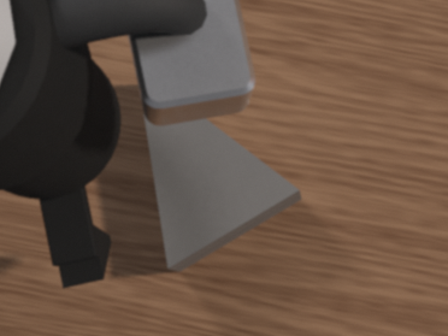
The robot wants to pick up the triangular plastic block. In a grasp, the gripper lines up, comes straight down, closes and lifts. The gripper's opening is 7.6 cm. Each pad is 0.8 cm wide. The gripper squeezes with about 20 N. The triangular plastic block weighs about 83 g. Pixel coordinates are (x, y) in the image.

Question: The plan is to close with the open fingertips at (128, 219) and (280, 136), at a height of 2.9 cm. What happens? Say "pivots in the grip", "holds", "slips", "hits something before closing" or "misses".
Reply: holds
